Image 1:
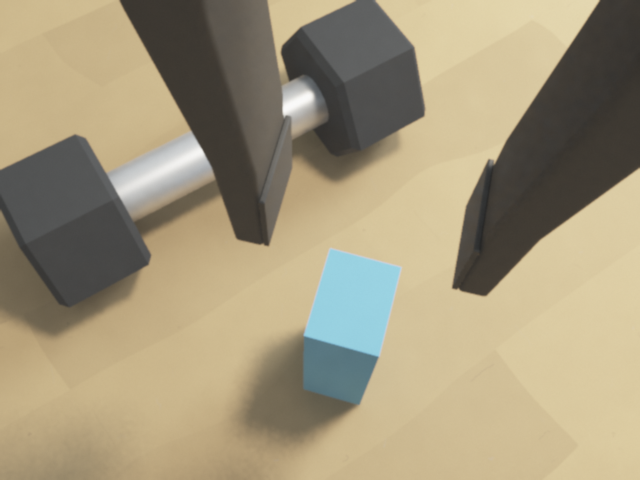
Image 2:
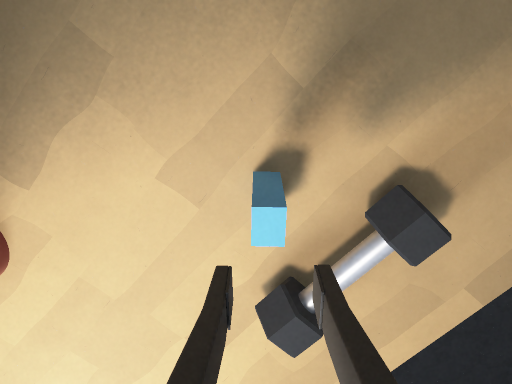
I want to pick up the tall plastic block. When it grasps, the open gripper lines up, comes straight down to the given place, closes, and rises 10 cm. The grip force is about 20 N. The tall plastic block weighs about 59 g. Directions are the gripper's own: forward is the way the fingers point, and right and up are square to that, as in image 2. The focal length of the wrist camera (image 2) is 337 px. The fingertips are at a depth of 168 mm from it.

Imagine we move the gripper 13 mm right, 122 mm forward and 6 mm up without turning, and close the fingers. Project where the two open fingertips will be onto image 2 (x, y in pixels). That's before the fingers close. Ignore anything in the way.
(258, 185) and (307, 184)

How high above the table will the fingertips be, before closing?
39 mm

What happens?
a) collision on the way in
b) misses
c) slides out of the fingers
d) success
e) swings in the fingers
a
